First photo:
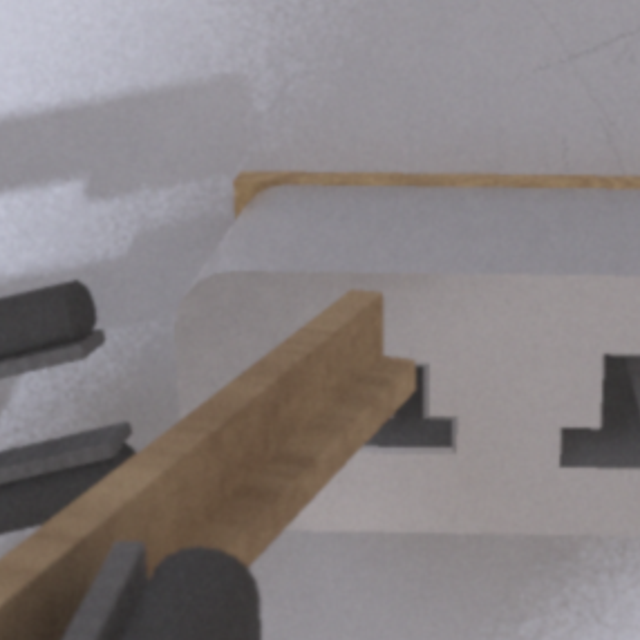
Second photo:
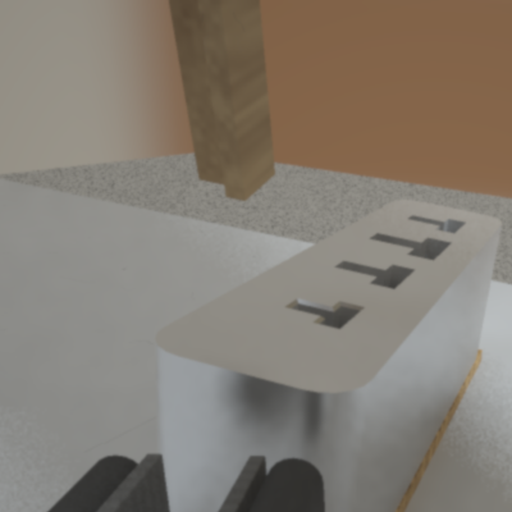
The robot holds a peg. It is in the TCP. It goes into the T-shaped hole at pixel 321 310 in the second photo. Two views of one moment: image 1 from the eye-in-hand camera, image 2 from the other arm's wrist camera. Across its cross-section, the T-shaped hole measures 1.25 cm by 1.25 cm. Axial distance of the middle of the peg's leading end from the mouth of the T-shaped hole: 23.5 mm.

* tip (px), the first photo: (368, 338)
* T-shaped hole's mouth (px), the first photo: (408, 409)
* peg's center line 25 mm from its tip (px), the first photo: (280, 415)
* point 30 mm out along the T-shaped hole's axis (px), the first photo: (395, 505)
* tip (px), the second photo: (232, 181)
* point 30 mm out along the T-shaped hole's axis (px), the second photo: (334, 163)
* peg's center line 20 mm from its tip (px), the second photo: (218, 76)
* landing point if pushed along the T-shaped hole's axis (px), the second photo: (229, 294)
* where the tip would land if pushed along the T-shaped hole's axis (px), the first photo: (381, 280)
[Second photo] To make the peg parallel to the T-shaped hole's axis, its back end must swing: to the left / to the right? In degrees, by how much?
7 degrees right
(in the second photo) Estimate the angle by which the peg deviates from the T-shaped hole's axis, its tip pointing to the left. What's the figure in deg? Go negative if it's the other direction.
-7
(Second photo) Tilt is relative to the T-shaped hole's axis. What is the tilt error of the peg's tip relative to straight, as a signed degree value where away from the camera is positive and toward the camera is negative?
+15°
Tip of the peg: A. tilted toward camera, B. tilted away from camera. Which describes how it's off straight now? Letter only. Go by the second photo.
B
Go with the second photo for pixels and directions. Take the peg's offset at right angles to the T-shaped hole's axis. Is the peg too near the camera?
No
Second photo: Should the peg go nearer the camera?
Yes
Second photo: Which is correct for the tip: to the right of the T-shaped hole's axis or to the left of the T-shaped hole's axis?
left
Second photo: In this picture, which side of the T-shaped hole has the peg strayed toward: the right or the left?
It has strayed toward the left.
